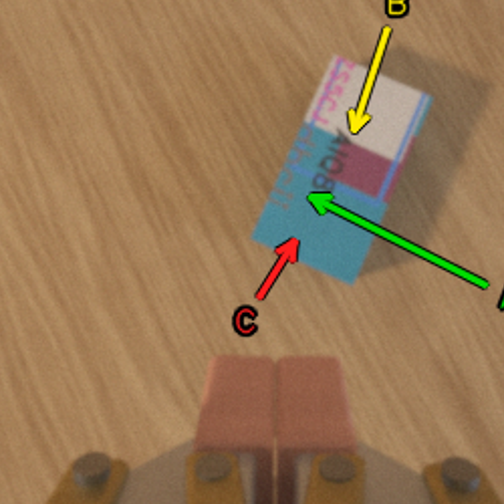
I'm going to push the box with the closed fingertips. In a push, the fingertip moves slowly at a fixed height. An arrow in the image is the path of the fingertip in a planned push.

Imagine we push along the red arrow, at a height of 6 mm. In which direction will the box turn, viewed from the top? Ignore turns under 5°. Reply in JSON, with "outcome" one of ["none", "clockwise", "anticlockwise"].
{"outcome": "none"}
